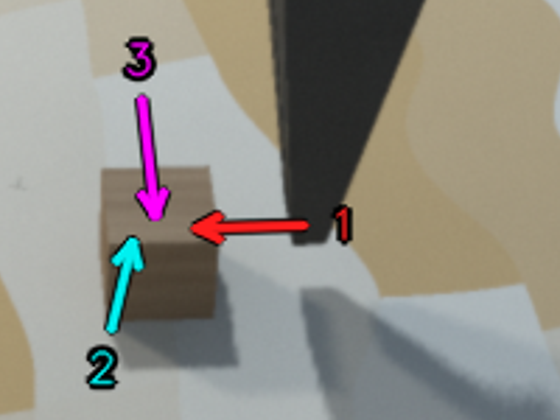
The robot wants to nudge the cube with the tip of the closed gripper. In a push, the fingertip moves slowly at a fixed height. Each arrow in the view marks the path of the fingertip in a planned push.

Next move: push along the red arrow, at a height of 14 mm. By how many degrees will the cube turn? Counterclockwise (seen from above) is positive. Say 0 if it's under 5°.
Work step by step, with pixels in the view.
The push goes from [304, 225] to [196, 228].
In the view, it goes mostly left.
The center of mass is at [157, 243]. Projected to the push's height, it's at [158, 229].
The push's line passes through the center of mass.
Pushing left, through the center of mass, slides it with almost no turn.
Answer: 0
